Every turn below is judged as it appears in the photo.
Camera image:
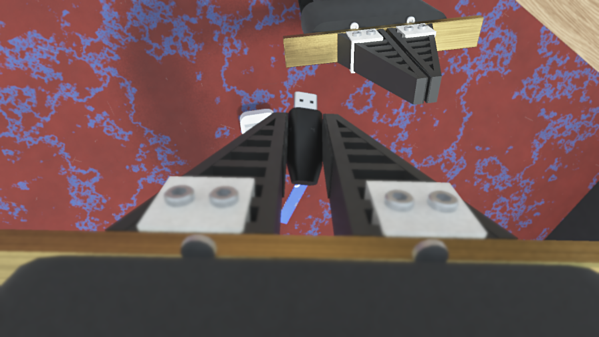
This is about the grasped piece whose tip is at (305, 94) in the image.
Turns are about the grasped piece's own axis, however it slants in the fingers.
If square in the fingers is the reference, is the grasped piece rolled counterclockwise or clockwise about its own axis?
clockwise
